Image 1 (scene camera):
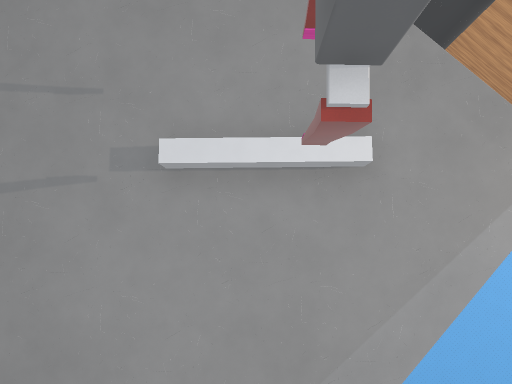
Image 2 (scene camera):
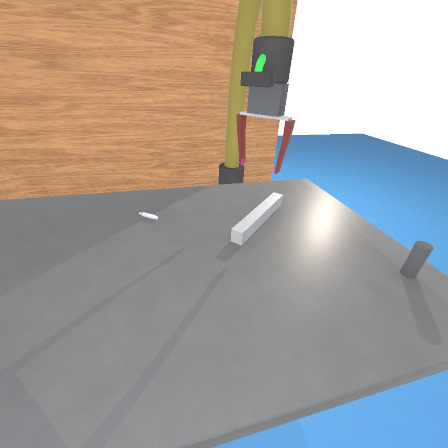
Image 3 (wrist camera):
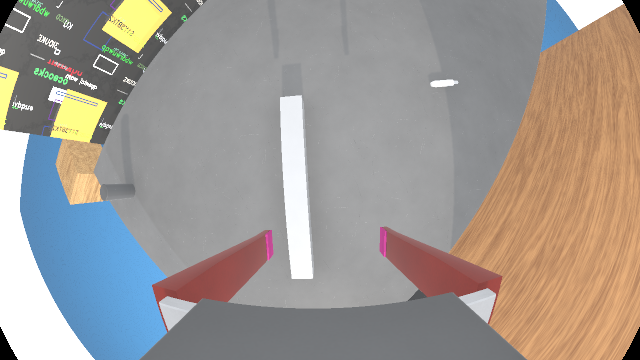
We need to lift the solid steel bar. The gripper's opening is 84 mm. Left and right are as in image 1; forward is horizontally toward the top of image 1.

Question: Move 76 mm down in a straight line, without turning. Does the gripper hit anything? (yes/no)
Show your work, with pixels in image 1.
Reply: Path of the gripper's tip: [314, 88] to [302, 117]
Height above the table: 113 mm to 37 mm
Nothing is in the way.
Answer: no
